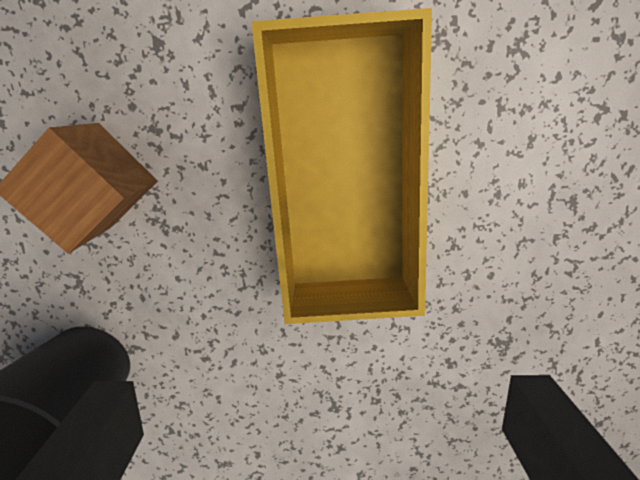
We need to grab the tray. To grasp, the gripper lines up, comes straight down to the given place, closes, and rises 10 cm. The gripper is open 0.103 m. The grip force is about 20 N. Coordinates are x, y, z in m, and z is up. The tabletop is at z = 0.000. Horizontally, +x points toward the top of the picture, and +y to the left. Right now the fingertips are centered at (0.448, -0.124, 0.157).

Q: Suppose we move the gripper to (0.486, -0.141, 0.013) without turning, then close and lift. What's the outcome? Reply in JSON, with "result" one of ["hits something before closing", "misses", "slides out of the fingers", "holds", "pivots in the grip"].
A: {"result": "holds"}
